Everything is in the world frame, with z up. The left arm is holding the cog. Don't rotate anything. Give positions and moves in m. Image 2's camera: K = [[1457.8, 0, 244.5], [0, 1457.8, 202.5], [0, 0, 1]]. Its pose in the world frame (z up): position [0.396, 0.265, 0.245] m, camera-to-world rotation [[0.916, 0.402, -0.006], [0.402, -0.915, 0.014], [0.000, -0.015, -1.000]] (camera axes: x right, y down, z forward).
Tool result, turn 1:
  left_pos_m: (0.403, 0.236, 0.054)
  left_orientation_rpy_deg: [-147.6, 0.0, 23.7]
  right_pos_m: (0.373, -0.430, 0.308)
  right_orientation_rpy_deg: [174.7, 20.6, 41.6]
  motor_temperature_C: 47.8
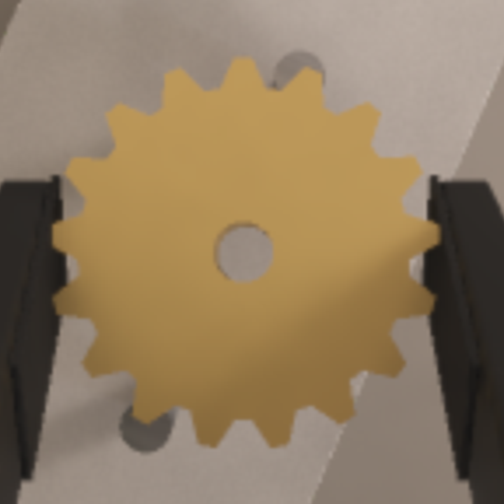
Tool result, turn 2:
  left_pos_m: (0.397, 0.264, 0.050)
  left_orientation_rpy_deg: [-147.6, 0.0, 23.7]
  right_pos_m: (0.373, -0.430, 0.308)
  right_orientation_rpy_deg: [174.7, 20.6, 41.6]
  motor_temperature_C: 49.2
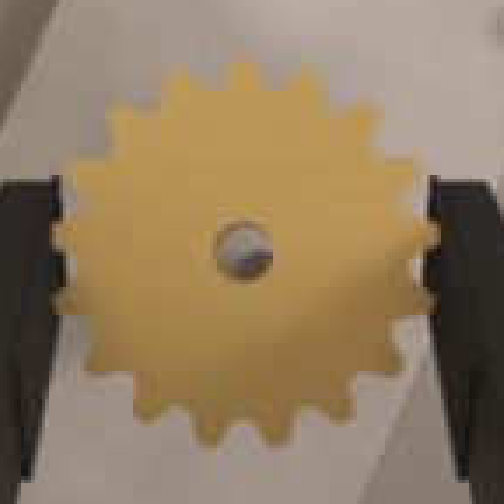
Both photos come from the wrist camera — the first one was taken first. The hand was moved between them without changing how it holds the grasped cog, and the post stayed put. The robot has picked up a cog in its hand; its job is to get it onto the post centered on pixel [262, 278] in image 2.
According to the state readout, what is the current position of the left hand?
(0.397, 0.264, 0.050)
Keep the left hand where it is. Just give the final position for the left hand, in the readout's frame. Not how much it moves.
(0.397, 0.264, 0.050)
